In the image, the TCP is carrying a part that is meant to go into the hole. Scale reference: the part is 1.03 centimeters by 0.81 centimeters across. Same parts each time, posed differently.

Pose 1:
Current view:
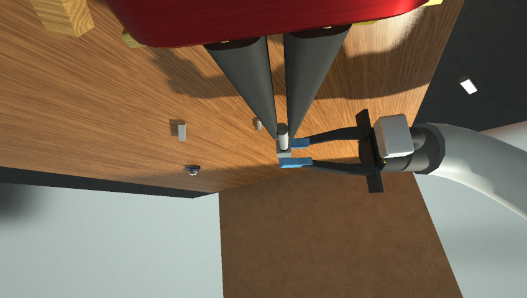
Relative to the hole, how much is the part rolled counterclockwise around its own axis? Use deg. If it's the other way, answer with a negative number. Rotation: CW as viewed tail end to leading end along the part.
0
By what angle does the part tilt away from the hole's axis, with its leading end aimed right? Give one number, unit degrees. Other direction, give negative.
0
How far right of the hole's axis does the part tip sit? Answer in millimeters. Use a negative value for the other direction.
0.0
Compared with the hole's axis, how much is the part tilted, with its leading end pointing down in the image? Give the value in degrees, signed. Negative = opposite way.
0
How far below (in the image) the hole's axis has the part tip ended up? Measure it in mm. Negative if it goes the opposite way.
0.0
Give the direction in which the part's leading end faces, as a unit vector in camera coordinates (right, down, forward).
[0.12, 0.24, 0.96]

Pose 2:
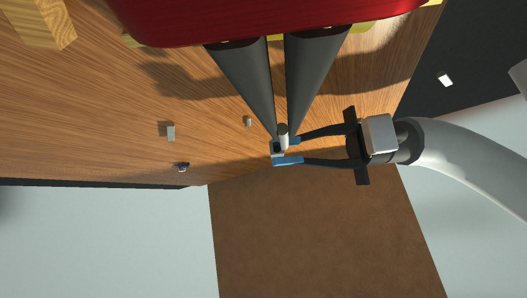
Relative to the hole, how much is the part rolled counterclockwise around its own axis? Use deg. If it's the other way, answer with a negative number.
2
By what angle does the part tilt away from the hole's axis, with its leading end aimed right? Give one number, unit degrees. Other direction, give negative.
4
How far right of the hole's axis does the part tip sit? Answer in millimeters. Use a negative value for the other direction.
6.8
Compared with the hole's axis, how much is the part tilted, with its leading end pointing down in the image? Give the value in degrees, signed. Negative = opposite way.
4
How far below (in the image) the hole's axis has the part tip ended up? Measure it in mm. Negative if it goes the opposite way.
-0.4
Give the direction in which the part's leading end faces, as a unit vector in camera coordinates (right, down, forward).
[0.12, 0.24, 0.96]

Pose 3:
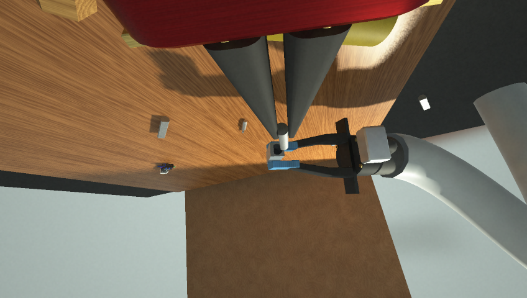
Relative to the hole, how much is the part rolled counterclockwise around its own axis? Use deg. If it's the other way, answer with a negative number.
0
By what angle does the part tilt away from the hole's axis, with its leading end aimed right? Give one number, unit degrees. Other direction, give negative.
10
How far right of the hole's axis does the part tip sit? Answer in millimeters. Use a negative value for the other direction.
4.7
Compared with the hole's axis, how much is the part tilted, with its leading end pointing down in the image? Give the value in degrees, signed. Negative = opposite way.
0
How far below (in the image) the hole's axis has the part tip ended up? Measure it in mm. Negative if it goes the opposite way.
-1.5
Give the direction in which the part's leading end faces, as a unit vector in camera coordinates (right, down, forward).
[0.12, 0.24, 0.96]

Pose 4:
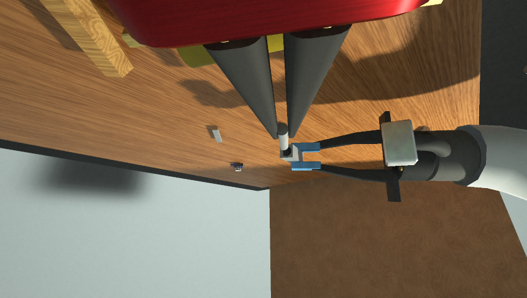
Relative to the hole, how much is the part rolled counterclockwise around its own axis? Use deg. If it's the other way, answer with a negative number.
4
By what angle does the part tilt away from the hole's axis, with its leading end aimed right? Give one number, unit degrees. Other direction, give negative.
-17
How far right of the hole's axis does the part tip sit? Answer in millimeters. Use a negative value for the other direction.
4.0
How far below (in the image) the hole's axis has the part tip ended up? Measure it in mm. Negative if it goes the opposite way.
-1.2
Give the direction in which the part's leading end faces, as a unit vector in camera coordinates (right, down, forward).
[0.12, 0.24, 0.96]

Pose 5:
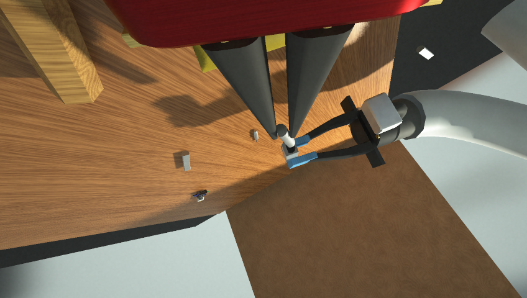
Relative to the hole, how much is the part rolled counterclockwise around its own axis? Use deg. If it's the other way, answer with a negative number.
-2
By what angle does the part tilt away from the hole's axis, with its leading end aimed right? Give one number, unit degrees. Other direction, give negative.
8
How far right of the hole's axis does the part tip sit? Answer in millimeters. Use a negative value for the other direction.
-0.2
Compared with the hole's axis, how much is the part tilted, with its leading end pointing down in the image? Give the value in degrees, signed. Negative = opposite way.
-4
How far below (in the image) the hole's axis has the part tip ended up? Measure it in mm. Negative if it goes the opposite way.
-0.5
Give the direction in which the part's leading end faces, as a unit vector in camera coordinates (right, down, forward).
[0.26, 0.16, 0.95]

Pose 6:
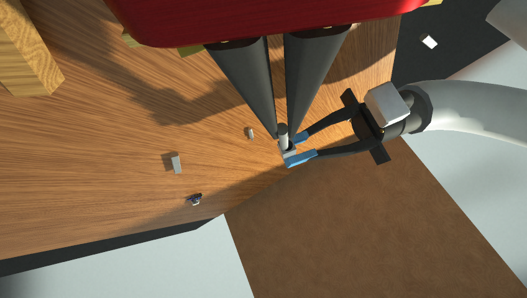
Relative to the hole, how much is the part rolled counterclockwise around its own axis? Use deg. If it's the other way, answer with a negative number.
-18
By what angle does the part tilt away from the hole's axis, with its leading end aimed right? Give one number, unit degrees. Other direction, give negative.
0
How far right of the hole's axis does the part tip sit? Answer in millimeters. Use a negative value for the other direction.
-3.6
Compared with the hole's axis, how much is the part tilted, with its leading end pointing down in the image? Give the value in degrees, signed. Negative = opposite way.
0
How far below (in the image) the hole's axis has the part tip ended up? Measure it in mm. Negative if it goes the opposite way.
0.0
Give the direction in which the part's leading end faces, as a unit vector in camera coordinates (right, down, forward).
[0.12, 0.24, 0.96]

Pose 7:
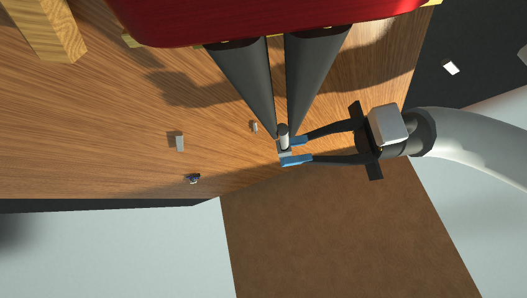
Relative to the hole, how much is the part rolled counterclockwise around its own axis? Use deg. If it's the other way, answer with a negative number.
0
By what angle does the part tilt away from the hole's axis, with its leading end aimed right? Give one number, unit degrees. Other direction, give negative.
0
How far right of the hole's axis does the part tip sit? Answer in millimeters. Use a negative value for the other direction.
0.1
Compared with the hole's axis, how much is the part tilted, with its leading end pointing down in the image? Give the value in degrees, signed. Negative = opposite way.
0
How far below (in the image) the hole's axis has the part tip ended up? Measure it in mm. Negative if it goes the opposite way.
0.4
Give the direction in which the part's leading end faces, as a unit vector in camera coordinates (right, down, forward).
[0.12, 0.22, 0.97]

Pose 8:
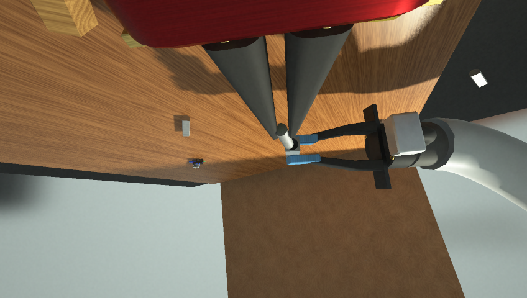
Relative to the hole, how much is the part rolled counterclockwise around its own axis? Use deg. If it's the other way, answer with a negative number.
-13
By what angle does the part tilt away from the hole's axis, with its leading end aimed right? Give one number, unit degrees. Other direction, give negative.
7
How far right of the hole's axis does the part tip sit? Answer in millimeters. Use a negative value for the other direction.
-3.9
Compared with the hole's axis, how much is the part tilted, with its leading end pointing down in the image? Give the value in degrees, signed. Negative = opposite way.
2
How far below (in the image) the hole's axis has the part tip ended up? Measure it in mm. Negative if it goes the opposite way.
0.0
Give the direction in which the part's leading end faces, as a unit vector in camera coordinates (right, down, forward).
[0.23, 0.21, 0.95]
